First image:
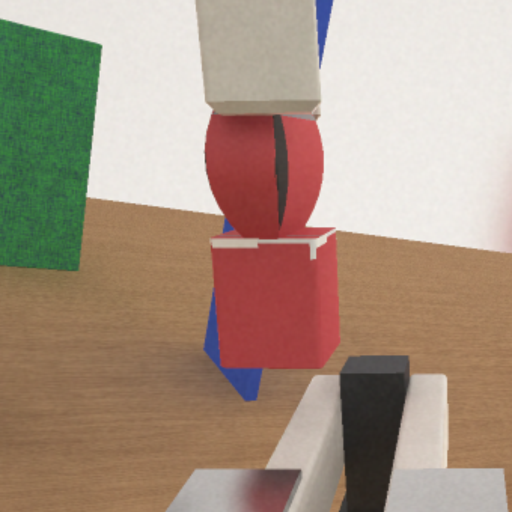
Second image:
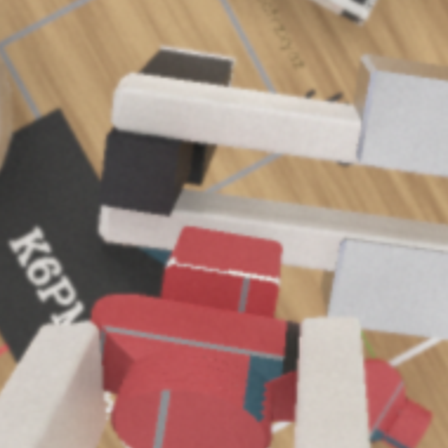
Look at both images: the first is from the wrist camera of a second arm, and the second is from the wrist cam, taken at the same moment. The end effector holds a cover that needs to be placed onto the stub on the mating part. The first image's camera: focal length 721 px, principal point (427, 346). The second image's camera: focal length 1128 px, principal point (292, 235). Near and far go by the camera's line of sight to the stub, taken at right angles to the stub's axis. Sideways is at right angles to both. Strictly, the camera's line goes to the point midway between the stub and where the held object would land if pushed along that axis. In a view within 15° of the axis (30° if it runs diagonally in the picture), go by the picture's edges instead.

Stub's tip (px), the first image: (375, 364)
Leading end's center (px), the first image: (283, 354)
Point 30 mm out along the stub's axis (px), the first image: (369, 234)
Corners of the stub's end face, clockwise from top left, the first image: (349, 355), (409, 355), (404, 373), (339, 373)
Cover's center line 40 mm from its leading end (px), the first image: (271, 151)
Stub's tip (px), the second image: (138, 176)
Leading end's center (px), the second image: (225, 280)
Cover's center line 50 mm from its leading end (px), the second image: (201, 384)
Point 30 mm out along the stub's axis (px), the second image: (111, 219)
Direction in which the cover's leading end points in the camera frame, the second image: [0.02, -0.28, 0.96]
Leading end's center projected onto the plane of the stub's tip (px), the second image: (228, 267)
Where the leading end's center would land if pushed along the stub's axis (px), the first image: (286, 392)

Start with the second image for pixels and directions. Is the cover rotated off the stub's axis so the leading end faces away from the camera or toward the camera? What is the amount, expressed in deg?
Away, 1 degree

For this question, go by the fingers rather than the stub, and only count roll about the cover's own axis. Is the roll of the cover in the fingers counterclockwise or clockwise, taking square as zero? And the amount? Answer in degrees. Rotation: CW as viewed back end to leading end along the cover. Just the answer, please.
Clockwise, 12 degrees

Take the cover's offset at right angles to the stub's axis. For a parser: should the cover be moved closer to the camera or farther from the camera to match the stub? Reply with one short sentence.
It should be moved closer to the camera.

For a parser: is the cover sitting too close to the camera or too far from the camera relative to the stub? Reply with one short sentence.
It is too far from the camera.

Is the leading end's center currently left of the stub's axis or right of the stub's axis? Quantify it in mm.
Right, 23.7 mm

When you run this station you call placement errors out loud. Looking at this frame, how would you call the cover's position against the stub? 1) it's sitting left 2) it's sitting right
2
